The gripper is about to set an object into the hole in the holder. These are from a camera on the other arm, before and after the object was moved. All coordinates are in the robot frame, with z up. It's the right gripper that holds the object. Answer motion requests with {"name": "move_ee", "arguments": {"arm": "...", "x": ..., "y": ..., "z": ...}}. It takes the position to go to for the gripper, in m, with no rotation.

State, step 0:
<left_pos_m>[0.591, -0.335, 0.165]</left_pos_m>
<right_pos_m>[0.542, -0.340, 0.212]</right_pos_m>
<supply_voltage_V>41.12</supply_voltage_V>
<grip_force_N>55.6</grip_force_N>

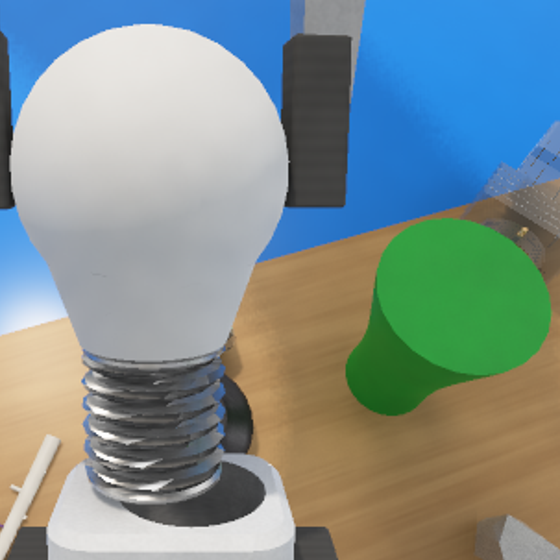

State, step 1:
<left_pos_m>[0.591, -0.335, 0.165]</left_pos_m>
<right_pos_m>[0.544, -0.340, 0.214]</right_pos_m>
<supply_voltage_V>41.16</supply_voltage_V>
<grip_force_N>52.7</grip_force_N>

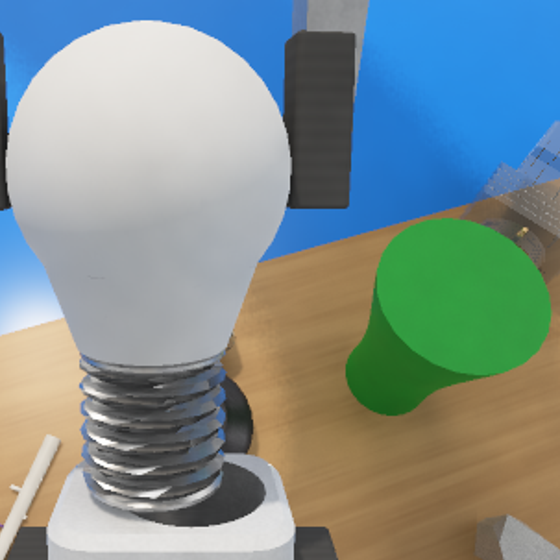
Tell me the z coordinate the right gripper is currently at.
0.214 m
